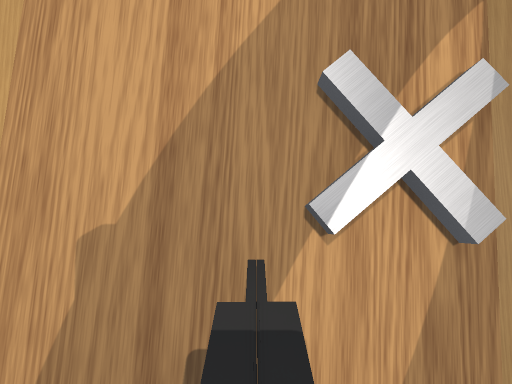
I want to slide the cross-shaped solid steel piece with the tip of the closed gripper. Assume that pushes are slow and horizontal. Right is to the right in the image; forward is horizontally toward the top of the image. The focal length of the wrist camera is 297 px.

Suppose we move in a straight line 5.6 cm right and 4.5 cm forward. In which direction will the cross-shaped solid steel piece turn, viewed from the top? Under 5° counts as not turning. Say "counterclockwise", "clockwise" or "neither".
neither

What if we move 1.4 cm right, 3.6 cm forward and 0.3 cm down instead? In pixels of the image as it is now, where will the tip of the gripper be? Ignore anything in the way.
(281, 203)

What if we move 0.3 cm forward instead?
(256, 267)
